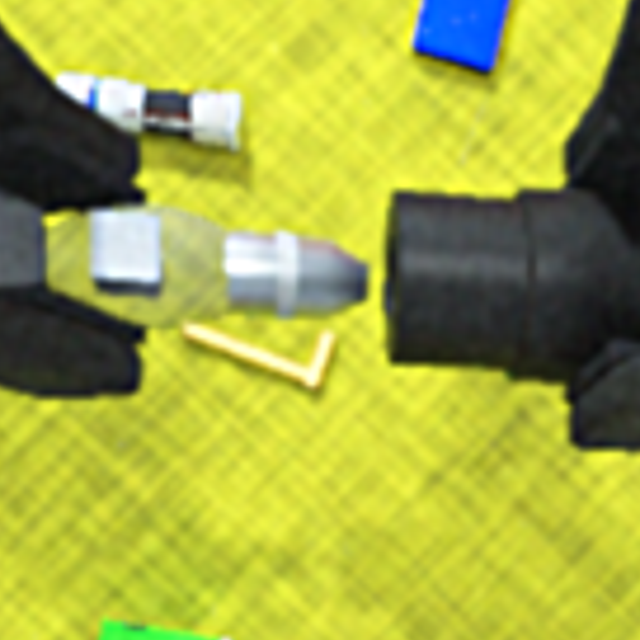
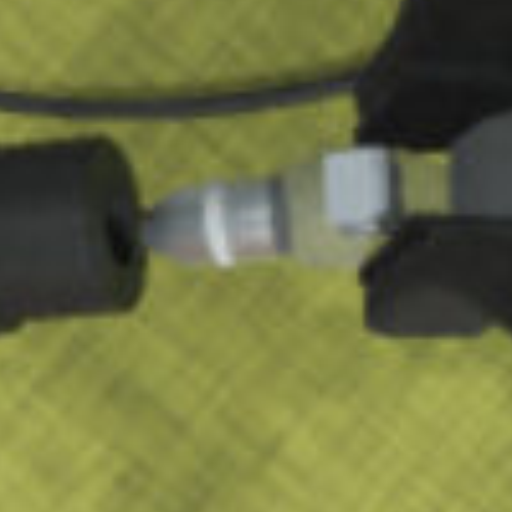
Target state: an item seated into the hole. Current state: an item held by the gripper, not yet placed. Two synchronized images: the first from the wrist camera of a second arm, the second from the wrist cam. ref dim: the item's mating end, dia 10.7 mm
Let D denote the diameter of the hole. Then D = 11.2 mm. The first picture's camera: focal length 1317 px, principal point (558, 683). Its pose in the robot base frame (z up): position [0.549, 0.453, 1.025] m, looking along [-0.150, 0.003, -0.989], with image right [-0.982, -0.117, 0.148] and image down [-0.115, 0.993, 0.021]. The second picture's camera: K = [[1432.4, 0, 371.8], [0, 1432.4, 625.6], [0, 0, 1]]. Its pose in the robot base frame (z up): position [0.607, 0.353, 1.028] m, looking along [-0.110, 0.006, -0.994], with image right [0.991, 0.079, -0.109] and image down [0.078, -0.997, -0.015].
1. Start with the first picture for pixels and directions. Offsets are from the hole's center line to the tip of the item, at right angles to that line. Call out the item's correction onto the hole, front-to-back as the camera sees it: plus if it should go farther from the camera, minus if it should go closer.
-3 mm
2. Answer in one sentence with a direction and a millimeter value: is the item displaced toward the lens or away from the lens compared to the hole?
It is displaced 3 mm away from the lens.
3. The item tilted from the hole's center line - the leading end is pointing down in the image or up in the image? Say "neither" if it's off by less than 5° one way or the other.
neither
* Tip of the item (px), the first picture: (368, 282)
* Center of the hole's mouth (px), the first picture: (389, 278)
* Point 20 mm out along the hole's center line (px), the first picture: (232, 268)
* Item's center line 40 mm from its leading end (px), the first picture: (48, 260)
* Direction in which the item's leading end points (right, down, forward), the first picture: [0.97, -0.01, 0.26]
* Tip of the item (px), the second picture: (146, 231)
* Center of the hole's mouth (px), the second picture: (119, 225)
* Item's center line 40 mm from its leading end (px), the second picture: (449, 196)
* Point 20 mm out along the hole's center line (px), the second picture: (270, 210)
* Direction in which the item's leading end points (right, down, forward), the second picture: [-0.97, 0.05, 0.22]
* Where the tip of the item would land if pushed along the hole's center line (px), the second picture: (128, 233)
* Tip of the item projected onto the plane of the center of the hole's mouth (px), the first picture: (387, 284)
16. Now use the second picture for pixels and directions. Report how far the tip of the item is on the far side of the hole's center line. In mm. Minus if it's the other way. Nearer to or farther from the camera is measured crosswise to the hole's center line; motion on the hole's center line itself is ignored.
3
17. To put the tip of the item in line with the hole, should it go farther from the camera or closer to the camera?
Closer
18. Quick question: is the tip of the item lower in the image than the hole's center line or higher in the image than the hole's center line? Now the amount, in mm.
Lower, 1 mm
